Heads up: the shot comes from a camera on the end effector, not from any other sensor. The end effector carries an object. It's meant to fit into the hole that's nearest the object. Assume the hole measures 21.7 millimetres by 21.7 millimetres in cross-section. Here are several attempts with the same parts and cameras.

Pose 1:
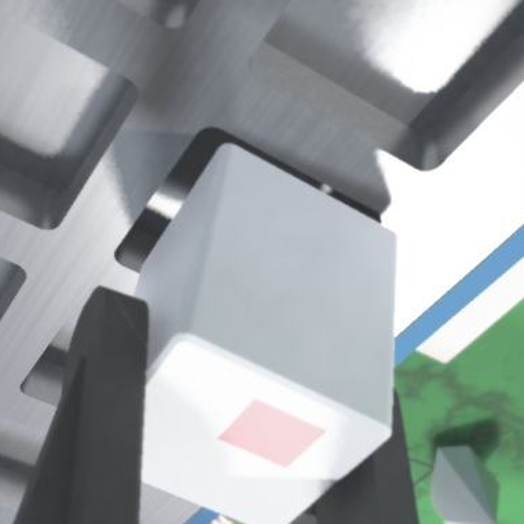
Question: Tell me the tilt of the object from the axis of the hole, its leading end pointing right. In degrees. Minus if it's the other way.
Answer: 4
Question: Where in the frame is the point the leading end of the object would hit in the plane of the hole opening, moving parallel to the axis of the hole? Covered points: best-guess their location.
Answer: (266, 242)

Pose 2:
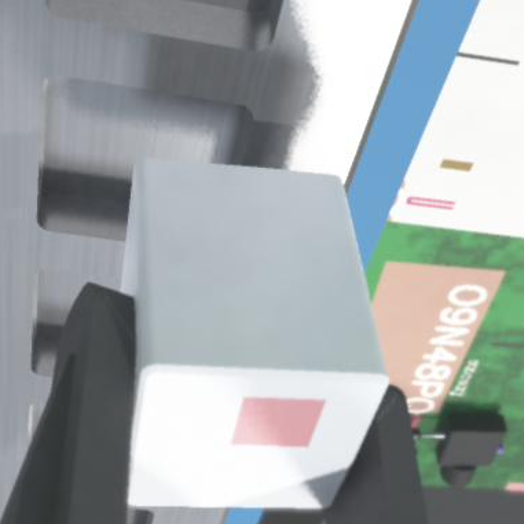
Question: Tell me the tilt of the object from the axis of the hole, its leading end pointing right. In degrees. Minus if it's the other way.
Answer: -4
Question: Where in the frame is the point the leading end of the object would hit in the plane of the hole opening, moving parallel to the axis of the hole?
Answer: (225, 176)

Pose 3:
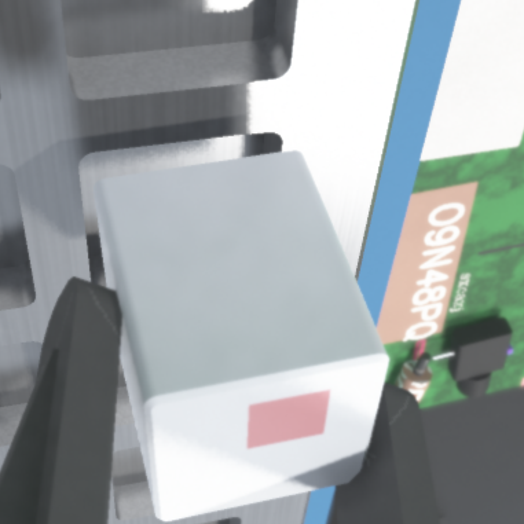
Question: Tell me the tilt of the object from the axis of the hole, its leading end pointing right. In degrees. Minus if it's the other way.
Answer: 0
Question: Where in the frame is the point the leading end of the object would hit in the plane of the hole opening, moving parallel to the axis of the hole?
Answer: (185, 185)

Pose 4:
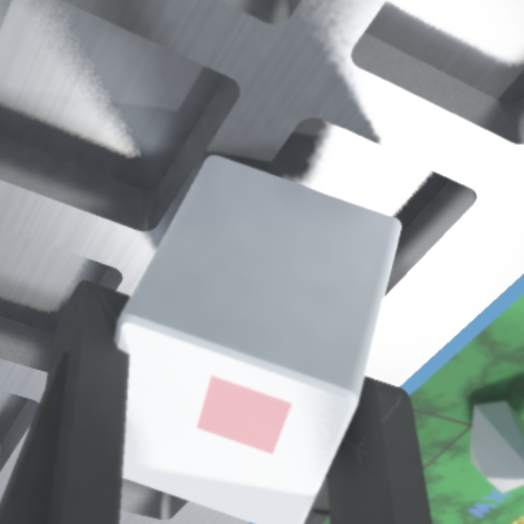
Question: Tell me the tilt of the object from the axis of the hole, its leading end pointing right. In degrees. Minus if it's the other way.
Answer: 14
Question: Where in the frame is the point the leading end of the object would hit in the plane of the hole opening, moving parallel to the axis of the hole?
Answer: (280, 236)

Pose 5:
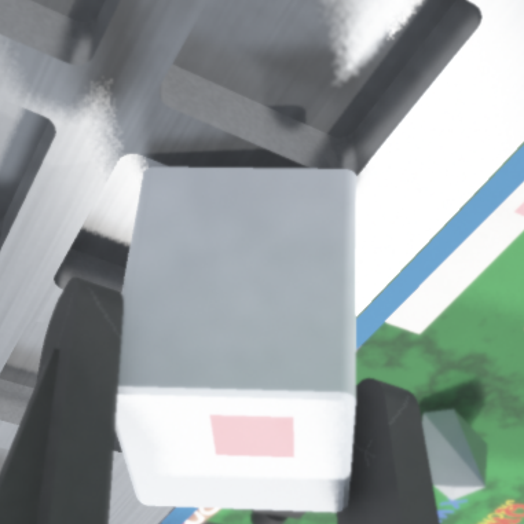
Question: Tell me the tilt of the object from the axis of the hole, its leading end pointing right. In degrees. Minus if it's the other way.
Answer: 4
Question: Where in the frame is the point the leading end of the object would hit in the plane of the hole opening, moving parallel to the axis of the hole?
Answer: (253, 226)
